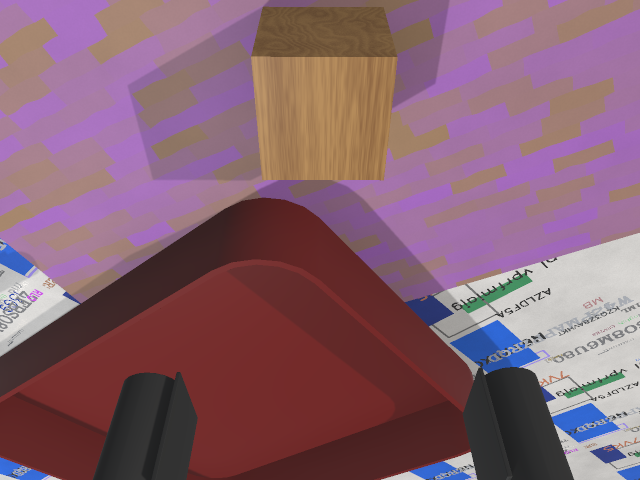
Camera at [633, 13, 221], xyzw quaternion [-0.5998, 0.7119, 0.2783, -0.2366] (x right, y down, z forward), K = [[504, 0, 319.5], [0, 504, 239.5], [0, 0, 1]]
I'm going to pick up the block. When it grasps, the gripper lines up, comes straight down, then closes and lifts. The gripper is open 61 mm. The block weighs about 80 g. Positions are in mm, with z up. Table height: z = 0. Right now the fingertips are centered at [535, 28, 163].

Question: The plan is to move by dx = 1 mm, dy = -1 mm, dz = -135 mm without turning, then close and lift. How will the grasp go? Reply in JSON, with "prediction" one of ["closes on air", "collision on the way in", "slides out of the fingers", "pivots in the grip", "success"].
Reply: {"prediction": "success"}
